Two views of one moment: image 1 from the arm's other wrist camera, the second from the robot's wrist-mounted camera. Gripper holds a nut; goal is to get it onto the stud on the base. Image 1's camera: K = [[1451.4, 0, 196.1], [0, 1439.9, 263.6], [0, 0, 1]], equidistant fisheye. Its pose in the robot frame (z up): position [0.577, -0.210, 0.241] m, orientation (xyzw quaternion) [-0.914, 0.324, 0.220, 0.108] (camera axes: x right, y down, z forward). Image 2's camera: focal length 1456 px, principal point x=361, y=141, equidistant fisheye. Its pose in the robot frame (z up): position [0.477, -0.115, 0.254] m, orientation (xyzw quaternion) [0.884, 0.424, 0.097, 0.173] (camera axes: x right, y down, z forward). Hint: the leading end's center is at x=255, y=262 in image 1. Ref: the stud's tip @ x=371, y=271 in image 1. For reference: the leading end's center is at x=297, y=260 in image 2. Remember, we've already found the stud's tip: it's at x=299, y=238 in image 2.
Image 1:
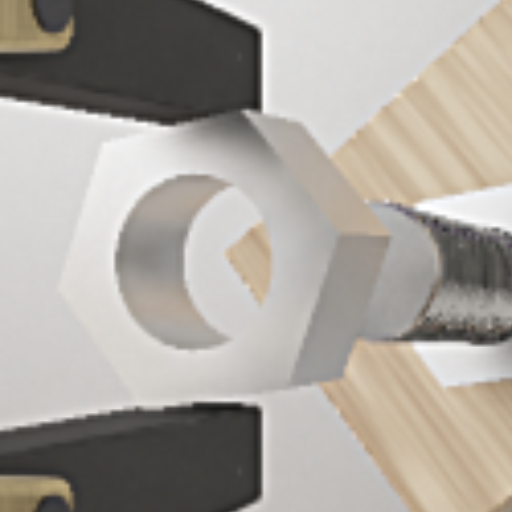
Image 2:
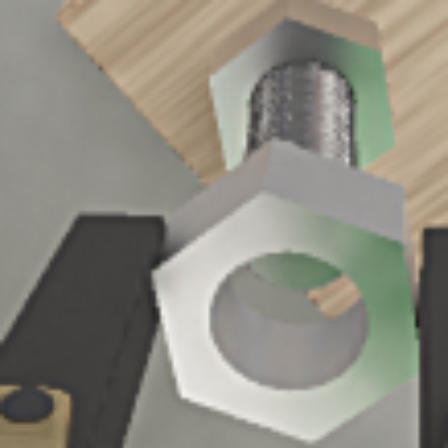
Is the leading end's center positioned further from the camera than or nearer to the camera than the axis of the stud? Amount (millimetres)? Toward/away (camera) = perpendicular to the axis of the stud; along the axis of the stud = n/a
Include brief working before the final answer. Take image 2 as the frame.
Image 2: leading end at x=297, y=260, stud at x=299, y=238
Image 1: leading end at x=255, y=262, stud at x=371, y=271
Let g be the gap along the axis, d the offset away from image 2's camera, and s the offset to the right in image 2
s ≈ -0.1 mm
In image 2 it looks 2.4 mm out along the axis: 0.45 g + 0.89 d = 2.4
In image 1 it looks 11.5 mm out along the axis: 0.37 g - 0.93 d + 0.09 s = 11.5
Solving: g = 16.7 mm, d = -5.7 mm
Answer: nearer, 5.7 mm
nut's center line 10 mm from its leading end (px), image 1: x=209, y=262
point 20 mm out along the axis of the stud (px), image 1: x=295, y=260
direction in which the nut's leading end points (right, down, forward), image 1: [0.47, 0.00, 0.88]
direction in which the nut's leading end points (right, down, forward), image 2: [0.03, -0.39, 0.92]
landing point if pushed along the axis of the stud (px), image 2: x=299, y=194
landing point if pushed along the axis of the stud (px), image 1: x=322, y=270
